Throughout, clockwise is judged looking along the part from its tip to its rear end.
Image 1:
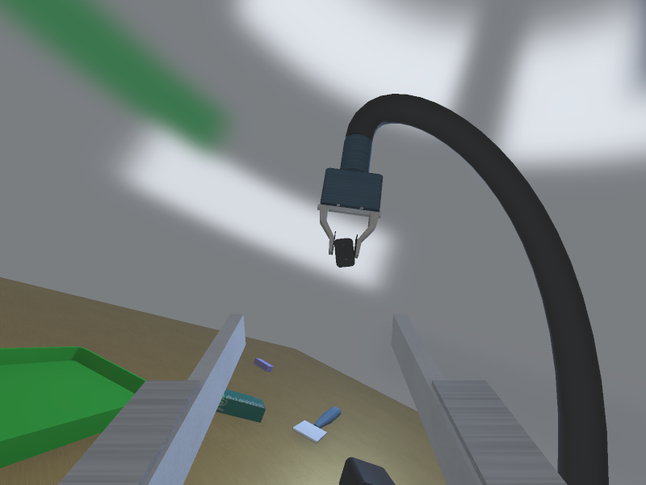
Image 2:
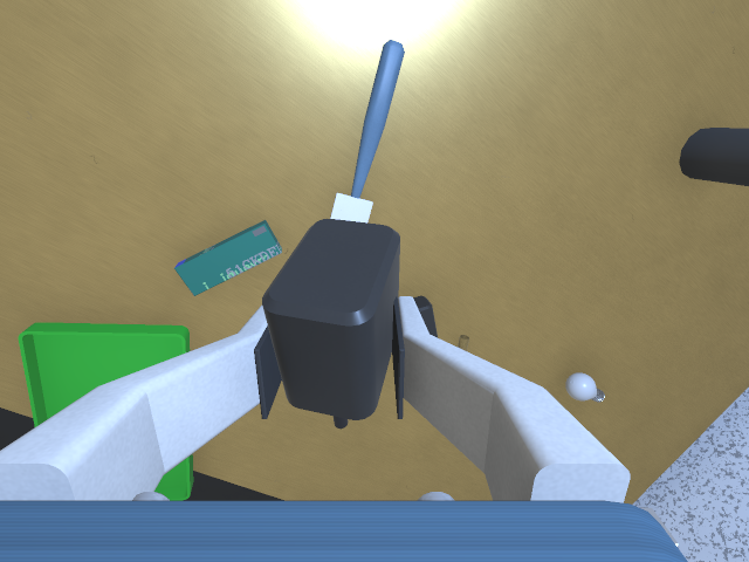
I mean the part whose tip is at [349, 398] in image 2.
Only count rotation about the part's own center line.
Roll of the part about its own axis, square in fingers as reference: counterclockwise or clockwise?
Counterclockwise

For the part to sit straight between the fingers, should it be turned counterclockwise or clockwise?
Clockwise
